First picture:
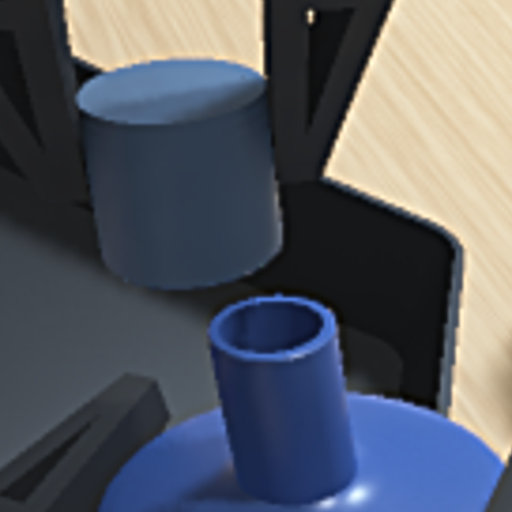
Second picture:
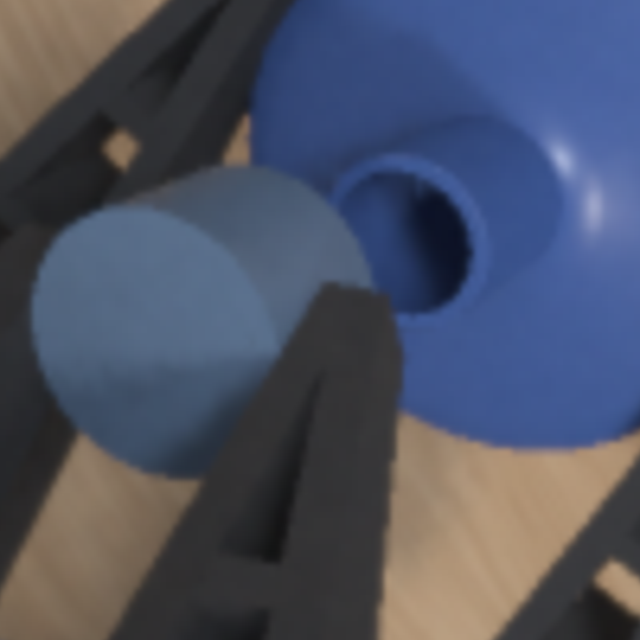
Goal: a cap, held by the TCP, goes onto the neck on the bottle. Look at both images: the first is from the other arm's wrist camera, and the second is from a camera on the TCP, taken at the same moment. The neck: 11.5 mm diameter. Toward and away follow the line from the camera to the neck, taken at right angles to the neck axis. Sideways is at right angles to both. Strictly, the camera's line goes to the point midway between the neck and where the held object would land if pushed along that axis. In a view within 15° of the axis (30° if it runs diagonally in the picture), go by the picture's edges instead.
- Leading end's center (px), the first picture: [192, 246]
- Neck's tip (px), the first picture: [270, 326]
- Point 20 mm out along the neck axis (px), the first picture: [242, 107]
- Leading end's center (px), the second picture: [259, 288]
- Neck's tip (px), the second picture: [402, 243]
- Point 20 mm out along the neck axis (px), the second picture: [267, 321]
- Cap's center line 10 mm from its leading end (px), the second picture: [182, 329]
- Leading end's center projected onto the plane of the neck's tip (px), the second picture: [319, 256]
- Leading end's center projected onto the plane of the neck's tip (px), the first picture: [208, 343]
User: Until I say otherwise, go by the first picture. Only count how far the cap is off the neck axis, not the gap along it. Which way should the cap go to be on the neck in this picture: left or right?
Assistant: right
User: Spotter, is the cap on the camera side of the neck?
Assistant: Yes
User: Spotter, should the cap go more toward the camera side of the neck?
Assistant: No
